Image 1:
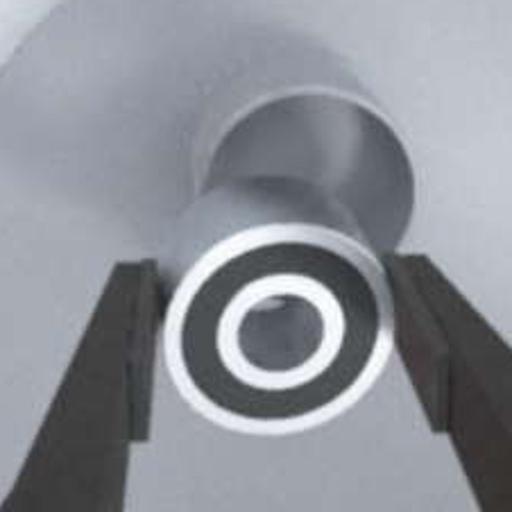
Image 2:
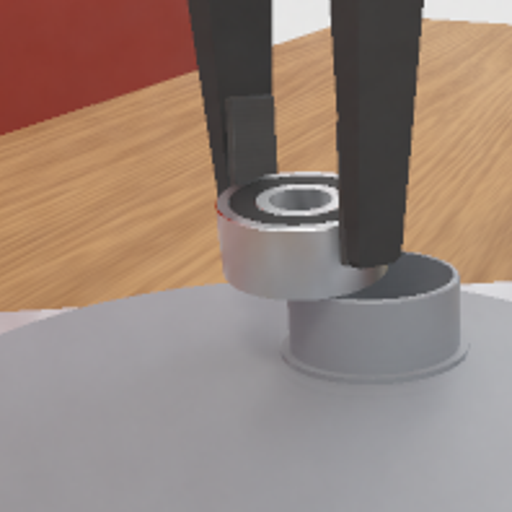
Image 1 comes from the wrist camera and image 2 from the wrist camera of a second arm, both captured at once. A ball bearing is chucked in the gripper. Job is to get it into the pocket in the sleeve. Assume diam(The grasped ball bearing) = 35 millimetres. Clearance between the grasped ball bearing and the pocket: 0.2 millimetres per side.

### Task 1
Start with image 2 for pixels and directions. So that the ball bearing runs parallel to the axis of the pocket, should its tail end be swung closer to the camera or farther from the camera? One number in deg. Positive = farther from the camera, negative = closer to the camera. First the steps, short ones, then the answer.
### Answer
If it were straight, the ball bearing would be seen about 73° from end-on
It's seen about 67° from end-on
Its tail end leans 73 - 67 = 6° closer to the camera, so its leading end points farther from the camera
Answer: 6

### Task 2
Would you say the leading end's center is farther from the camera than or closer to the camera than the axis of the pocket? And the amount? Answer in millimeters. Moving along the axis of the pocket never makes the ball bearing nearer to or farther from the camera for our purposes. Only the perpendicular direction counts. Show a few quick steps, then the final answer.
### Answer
Image 2: leading end at [306, 266], pocket at [373, 273]
Image 1: leading end at [262, 273], pocket at [309, 197]
Let g be the gap along the axis, d the offset away from image 2's camera, and s the offset to the right in image 2
s ≈ -14.4 mm
In image 2 it looks 1.8 mm out along the axis: 0.95 g + 0.3 d + 0.01 s = 1.8
In image 1 it looks 8.4 mm out along the axis: 0.42 g - 0.77 d - 0.48 s = 8.4
Solving: g = 2.3 mm, d = -0.7 mm
Answer: 0.7 mm closer

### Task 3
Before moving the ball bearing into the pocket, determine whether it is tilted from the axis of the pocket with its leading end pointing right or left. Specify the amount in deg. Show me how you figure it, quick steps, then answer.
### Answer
Leading end at [306, 266]
10 mm back along its center line: [303, 223]
If it were straight, that would be at [304, 221]
The difference has a component of 1.2 px left
At about 4.8 px/mm, that's 1.2 / 4.8 = 0.2 mm
Its tail end leans asin(0.2 / 10) = 1° that way, so its leading end points right
Answer: 1 degree right
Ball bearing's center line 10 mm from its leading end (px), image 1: [274, 310]
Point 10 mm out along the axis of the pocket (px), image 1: [320, 223]
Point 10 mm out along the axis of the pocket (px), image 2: [372, 230]
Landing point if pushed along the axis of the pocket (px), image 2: [307, 276]
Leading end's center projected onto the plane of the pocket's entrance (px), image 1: [260, 267]

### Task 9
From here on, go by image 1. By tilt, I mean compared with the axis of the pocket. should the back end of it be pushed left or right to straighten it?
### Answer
left

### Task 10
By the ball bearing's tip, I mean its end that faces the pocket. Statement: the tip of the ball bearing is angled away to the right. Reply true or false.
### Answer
false
